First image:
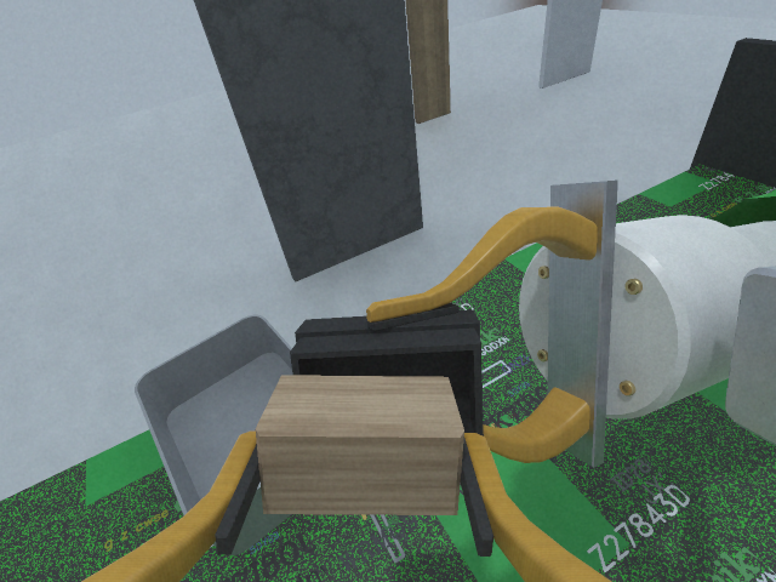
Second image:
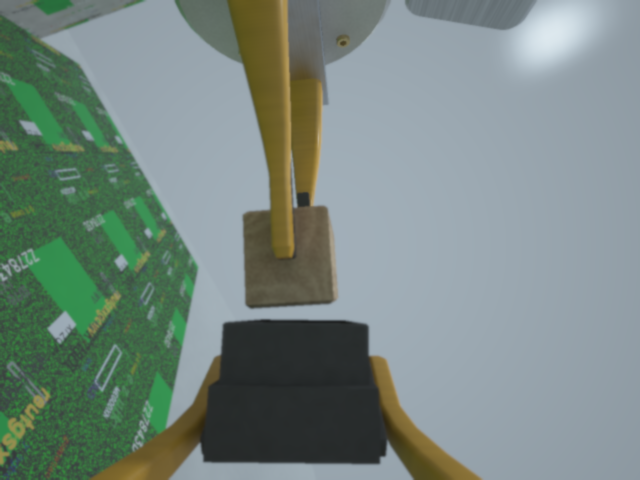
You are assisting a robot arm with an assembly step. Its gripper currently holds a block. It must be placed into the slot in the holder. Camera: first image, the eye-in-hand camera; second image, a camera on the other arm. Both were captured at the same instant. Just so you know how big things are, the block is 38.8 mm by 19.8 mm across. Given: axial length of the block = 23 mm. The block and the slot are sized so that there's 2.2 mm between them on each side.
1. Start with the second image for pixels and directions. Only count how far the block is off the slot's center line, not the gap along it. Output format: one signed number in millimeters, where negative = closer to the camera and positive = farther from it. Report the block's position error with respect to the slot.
5.4
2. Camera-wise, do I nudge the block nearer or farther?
nearer
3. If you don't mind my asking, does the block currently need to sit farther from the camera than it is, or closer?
closer
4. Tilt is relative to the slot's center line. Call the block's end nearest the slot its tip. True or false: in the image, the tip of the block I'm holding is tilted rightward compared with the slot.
True
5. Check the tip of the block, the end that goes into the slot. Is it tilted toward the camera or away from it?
Away from it
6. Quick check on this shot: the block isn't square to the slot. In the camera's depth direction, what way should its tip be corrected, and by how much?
Toward the camera, 3°
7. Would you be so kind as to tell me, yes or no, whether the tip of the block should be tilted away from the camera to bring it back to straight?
No
